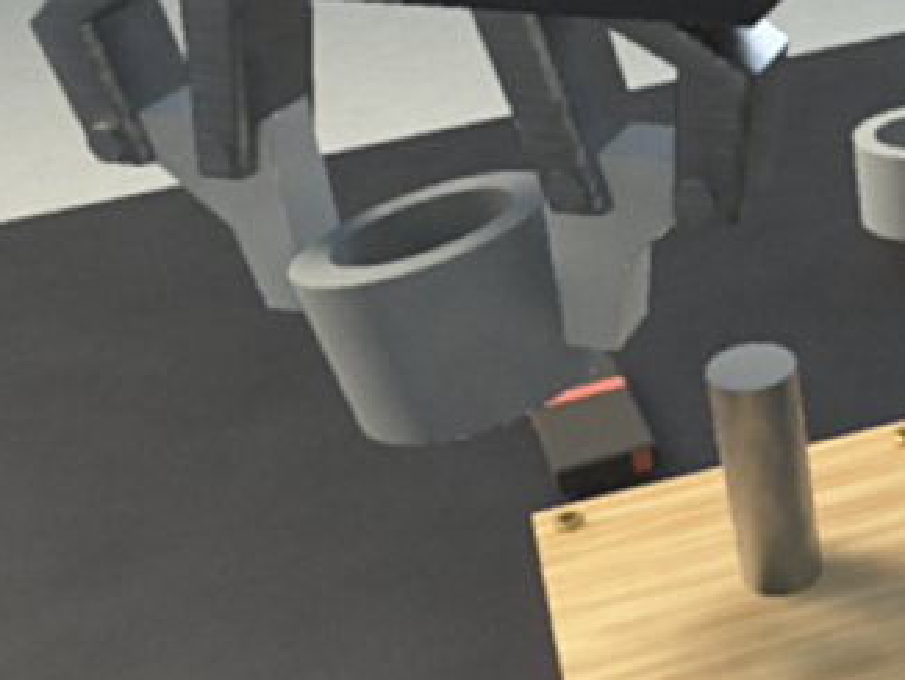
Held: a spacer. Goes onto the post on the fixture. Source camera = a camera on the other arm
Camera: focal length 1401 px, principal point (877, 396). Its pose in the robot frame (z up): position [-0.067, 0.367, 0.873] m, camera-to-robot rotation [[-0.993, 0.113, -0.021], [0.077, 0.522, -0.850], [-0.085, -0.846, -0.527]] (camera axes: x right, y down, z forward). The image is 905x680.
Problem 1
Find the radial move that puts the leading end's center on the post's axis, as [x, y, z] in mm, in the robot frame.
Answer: [-32.9, -10.6, 0.0]
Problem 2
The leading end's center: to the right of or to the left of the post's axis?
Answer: Left
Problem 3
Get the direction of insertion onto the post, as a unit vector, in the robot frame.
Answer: [0.00, 0.00, -1.00]
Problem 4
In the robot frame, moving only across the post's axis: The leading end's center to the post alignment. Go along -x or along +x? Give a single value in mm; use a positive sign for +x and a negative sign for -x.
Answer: -32.9
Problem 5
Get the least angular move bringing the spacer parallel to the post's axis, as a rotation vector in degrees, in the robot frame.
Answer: [-4, -9, 0]
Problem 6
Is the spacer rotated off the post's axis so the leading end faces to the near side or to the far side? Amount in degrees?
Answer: 6° to the near side
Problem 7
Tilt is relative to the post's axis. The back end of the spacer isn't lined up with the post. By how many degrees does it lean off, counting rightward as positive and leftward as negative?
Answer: -8°
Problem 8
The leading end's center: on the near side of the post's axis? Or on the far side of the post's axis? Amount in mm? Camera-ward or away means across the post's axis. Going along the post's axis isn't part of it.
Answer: 4.6 mm to the near side
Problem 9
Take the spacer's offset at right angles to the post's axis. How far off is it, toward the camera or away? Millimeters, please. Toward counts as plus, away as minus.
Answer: +4.6 mm
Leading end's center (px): (486, 377)
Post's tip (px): (750, 366)
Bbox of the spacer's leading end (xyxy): [362, 317, 608, 446]
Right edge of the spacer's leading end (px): (608, 337)
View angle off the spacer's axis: 68°
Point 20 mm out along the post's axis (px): (730, 235)
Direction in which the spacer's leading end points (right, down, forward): [0.24, 0.85, 0.46]
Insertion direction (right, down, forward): [0.08, 0.85, 0.53]
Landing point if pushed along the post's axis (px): (502, 434)
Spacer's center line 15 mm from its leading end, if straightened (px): (458, 273)
